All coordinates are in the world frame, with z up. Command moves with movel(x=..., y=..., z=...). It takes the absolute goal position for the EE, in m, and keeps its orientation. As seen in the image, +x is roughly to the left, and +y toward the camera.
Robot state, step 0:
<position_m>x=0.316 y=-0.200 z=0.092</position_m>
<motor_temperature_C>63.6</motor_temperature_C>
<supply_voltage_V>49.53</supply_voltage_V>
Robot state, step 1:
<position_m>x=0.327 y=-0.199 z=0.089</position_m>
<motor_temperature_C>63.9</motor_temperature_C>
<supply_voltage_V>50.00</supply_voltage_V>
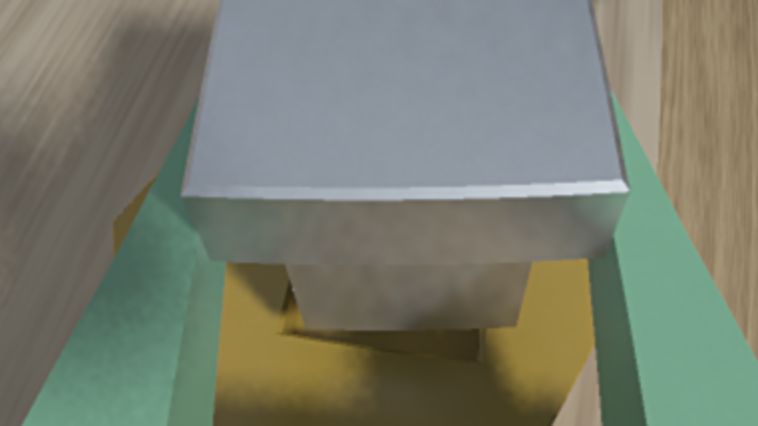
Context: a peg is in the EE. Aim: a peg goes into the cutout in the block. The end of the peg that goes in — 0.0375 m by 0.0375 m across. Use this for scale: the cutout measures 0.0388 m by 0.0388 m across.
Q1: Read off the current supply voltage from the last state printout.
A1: 50.00 V
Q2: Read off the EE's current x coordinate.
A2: 0.327
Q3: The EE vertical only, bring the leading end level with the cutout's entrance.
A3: movel(x=0.327, y=-0.199, z=0.075)
